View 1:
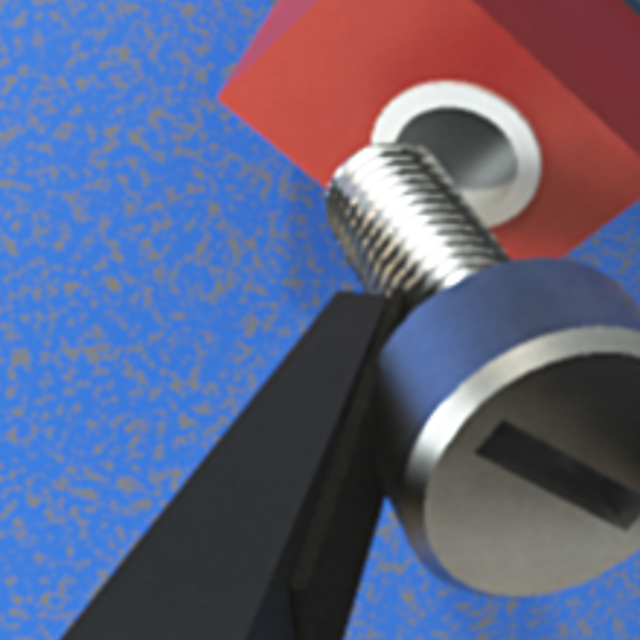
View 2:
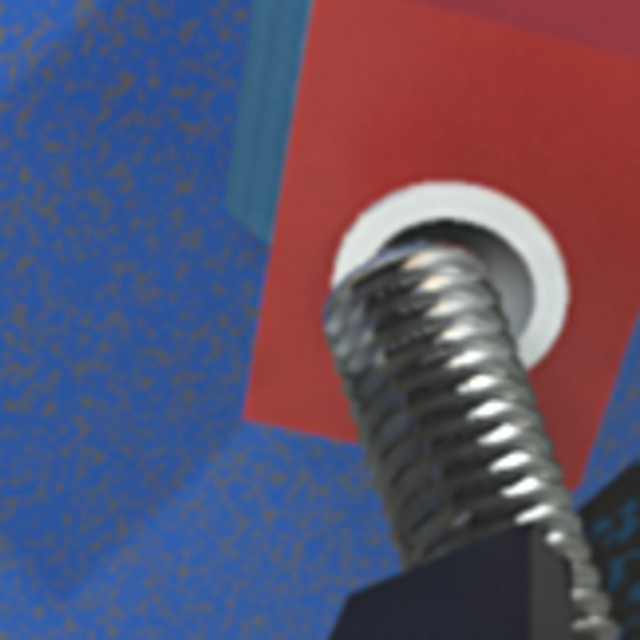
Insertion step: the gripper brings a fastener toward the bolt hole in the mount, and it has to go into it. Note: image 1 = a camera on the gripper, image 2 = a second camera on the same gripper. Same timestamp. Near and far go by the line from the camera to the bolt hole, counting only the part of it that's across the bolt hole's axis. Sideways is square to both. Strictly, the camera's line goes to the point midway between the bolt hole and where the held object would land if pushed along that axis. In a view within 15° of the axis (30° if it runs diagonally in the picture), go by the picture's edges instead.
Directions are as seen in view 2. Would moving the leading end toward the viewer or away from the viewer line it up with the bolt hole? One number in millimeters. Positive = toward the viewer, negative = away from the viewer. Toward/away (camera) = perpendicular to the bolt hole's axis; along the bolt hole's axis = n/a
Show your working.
View 2: leading end at (405, 296), bolt hole at (450, 294)
View 1: leading end at (385, 197), bolt hole at (455, 160)
Let g be the gap along the axis, d the offset away from view 2's camera, and s the offset to the right in view 2
s ≈ -4.1 mm
In view 2 it looks 0.6 mm out along the axis: 0.55 g + 0.83 d + 0.02 s = 0.6
In view 1 it looks -6.7 mm across the axis (right is positive): 0.93 d + 0.36 s = -6.7
Solving: g = 9.7 mm, d = -5.6 mm
Answer: -5.6
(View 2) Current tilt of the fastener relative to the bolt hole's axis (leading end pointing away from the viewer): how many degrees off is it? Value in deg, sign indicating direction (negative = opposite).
-20
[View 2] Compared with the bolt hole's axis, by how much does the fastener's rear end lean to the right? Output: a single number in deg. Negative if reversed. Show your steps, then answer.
Leading end at (405, 296)
20 mm back along its center line: (470, 487)
If it were straight, that would be at (387, 434)
The difference has a component of 90.1 px to the right
At about 12.01 px/mm, that's 90.1 / 12.01 = 7.5 mm
Its rear end leans asin(7.5 / 20) = 22° that way, so its leading end points to the left
Answer: 22
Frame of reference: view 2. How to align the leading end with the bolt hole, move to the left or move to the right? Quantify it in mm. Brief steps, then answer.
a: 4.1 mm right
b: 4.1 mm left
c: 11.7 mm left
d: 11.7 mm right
Leading end at (405, 296), bolt hole at (450, 294)
Gap along the axis ≈ 9.8 mm
Pushed straight in, it lands at (412, 236)
Its miss has a component of 43.9 px to the left
Scale that way ≈ 10.75 px/mm
Offset = 43.9 / 10.75 = 4.1 mm
Answer: a
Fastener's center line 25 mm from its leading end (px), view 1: (450, 298)
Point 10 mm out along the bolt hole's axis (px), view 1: (441, 204)
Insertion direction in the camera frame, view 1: [0.07, -0.58, 0.81]
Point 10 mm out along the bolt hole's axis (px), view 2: (443, 356)
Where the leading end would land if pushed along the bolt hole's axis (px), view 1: (402, 154)
